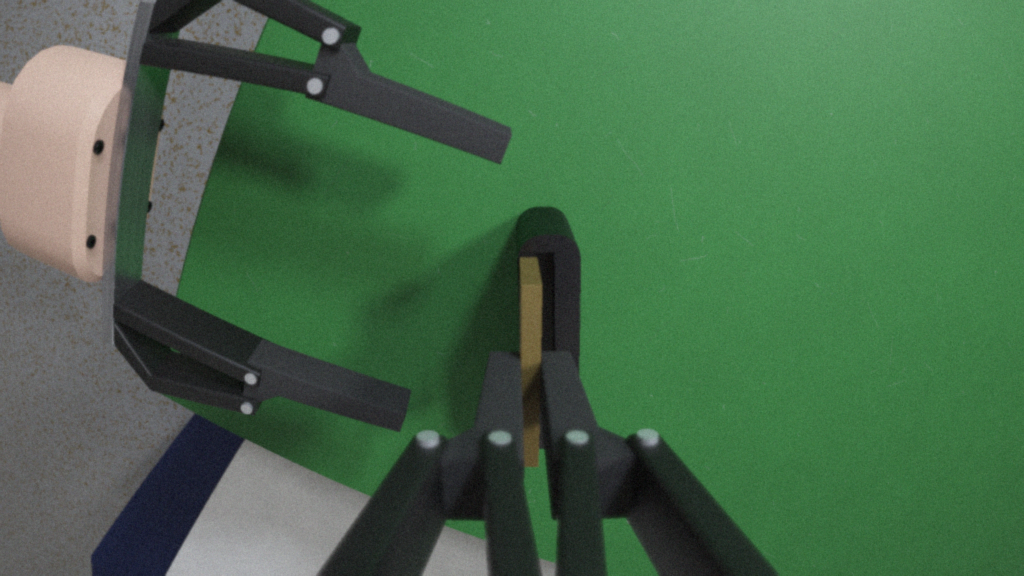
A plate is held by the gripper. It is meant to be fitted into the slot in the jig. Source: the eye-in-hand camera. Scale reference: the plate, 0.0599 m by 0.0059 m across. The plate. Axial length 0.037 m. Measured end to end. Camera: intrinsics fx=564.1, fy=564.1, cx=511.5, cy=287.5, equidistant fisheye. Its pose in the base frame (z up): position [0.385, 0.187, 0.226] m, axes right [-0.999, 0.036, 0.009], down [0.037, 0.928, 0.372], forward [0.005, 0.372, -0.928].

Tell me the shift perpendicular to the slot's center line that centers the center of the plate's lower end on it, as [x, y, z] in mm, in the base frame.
[-6.5, 0.1, 0.0]

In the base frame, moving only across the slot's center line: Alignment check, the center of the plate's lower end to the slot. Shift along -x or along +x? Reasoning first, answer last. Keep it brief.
Move right ≈ 6.5 mm, along [-1.00, -0.08, 0.00]
Move farther from the camera ≈ 0.6 mm, along [-0.08, 1.00, 0.00]
x: 6.5 × -1.0 + 0.6 × -0.08 = -6.5 mm
So: -x

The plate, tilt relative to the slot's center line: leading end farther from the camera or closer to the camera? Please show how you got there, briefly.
Leading end at (527, 339)
30 mm back along its center line: (529, 374)
If it were straight, that would be at (531, 383)
The difference has a component of 9.4 px closer to the camera
At about 2.77 px/mm, that's 9.4 / 2.77 = 3.4 mm
Its tail end leans asin(3.4 / 30) = 7° that way, so its leading end points farther from the camera
So: farther

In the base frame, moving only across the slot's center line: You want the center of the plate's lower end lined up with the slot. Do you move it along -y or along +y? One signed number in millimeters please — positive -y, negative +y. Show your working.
Move right ≈ 6.5 mm, along [-1.00, -0.08, 0.00]
Move farther from the camera ≈ 0.6 mm, along [-0.08, 1.00, 0.00]
y: 6.5 × -0.08 + 0.6 × 1.0 = 0.1 mm
So: -0.1

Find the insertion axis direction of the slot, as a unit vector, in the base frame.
[0.00, 0.00, -1.00]

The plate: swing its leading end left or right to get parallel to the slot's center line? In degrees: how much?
0°

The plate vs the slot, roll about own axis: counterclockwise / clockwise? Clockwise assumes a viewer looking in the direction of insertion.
clockwise

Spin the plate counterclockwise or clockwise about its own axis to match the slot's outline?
counterclockwise

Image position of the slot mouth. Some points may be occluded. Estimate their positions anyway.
(544, 332)

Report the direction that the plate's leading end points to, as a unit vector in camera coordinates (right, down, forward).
[0.00, -0.27, 0.96]

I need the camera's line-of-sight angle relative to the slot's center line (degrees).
27

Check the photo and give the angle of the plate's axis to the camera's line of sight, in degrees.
21

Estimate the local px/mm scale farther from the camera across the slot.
2.4

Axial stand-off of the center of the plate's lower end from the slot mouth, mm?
5.5 mm

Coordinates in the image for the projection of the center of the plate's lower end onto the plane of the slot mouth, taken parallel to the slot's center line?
(527, 332)
